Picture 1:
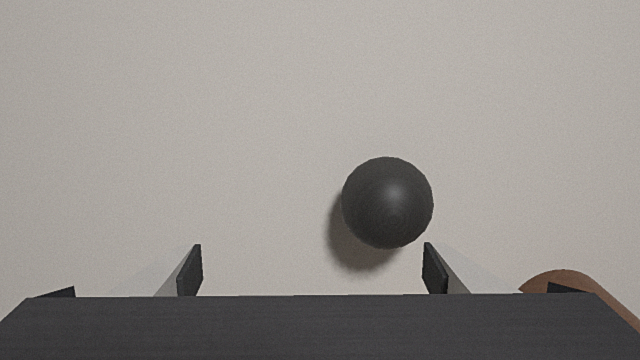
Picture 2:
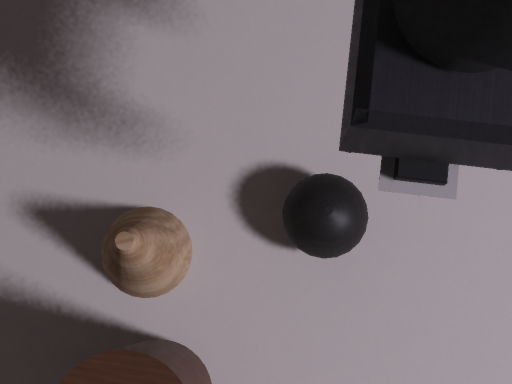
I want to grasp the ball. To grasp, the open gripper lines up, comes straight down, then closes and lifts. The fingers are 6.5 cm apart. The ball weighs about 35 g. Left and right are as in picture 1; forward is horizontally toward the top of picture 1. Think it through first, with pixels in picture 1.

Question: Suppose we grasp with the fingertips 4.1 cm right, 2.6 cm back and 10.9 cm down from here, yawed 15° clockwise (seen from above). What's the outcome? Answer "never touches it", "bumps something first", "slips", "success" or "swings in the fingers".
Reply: Open fingertips: [330, 198] and [447, 228]
Their height above the table: 2.3 cm
Way in: clear.
The fingers overlap it by 2.5 cm from their tips.
Width at the pads: 4.7 cm
Once gripped, the pads press on it about 5° from head-on.
Weight: about 35 g
Center of mass: [386, 202], 0.6 cm horizontally from the middle of where it's gripped
The pads can hold that.
Answer: success
